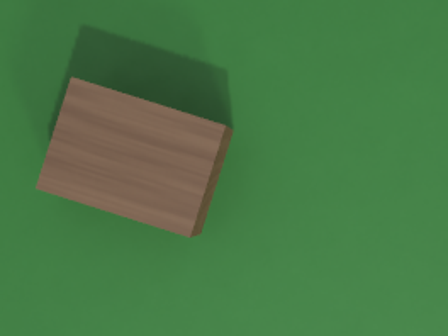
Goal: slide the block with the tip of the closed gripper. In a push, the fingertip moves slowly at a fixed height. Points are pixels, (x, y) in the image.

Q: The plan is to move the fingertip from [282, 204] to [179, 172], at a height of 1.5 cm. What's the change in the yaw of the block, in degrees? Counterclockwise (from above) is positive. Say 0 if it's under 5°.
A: 0
